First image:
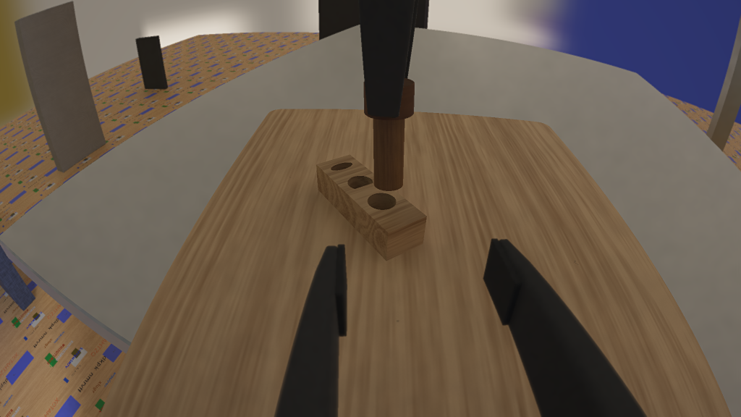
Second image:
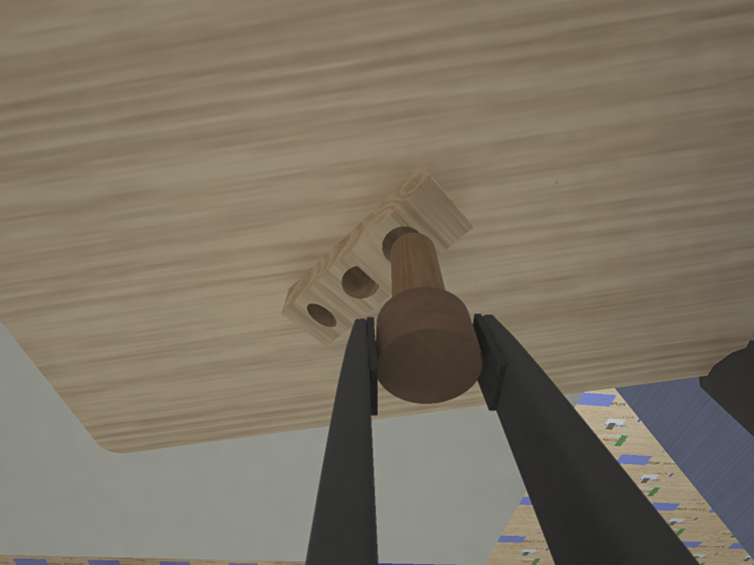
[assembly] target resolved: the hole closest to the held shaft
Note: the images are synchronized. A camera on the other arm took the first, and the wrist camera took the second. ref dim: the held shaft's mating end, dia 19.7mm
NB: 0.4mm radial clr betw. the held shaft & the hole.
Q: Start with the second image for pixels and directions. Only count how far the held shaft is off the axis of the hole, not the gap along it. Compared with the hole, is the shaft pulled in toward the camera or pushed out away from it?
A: Pulled in

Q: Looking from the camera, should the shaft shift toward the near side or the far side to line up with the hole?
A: Far side

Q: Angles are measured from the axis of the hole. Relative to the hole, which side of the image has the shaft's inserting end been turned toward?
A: Right

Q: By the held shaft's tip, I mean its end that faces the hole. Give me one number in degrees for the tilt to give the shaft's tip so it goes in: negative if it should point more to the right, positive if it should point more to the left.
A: +4°

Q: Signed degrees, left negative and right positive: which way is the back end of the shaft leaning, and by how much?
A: -4°

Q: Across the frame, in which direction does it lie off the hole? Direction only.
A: right
